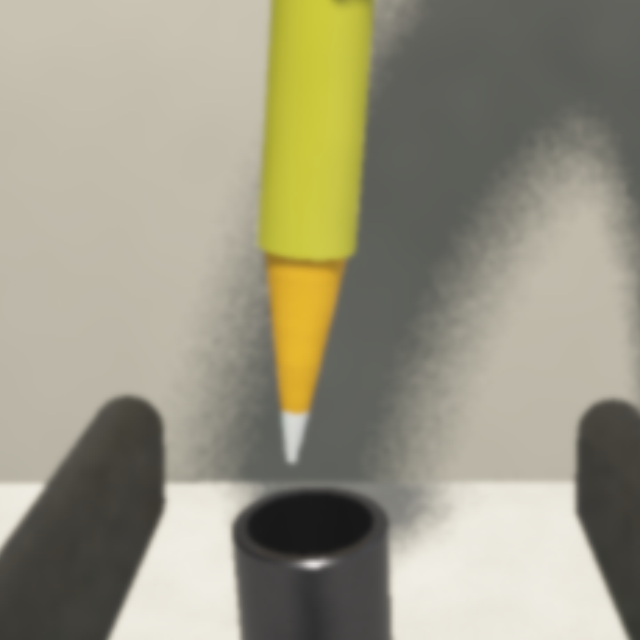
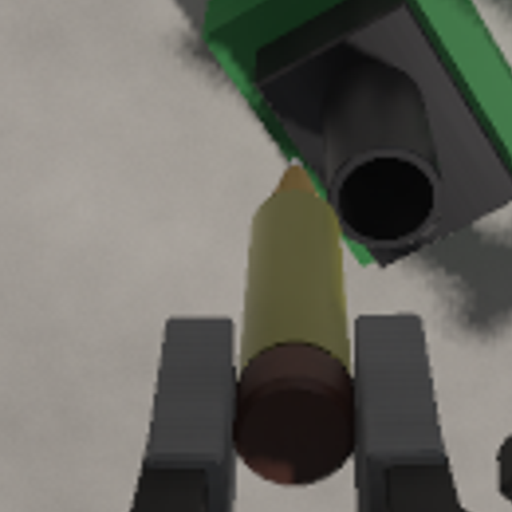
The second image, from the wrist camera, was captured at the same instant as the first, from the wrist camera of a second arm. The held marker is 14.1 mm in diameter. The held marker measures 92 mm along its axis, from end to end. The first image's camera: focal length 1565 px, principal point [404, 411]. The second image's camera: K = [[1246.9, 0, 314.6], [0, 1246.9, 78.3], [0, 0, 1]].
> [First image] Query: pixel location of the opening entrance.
[309, 522]
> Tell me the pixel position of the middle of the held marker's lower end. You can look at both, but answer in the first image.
[291, 460]
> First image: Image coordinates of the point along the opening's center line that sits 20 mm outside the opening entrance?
[302, 393]
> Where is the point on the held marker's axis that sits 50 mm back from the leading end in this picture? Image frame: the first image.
[314, 129]
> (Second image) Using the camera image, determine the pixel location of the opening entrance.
[386, 199]
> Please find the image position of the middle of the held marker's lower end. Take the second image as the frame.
[295, 161]
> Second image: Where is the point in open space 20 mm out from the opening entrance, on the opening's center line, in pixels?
[394, 257]
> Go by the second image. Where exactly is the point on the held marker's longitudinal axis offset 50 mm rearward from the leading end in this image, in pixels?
[295, 277]
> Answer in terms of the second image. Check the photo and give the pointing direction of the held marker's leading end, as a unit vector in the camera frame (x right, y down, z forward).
[-0.01, -0.27, 0.96]
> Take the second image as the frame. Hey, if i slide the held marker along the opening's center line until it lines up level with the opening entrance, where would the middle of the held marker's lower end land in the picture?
[295, 160]
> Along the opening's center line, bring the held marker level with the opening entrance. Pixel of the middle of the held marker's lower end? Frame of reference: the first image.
[291, 462]
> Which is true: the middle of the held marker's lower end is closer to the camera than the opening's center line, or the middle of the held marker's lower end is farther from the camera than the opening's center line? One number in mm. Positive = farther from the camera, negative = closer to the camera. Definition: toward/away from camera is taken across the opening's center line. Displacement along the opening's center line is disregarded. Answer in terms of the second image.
-9.8
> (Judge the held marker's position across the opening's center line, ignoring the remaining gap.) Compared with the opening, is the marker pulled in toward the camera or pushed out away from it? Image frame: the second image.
Pulled in
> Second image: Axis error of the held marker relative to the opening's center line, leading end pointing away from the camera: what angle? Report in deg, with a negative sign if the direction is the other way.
8
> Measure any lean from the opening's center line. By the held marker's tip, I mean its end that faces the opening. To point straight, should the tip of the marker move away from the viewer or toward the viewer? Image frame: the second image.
toward
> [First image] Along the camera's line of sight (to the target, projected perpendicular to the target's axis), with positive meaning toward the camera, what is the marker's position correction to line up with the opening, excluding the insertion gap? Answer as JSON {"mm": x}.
{"mm": 18.7}
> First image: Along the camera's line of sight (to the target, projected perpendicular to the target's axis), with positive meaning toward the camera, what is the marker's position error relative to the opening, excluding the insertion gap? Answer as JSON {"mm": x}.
{"mm": -18.7}
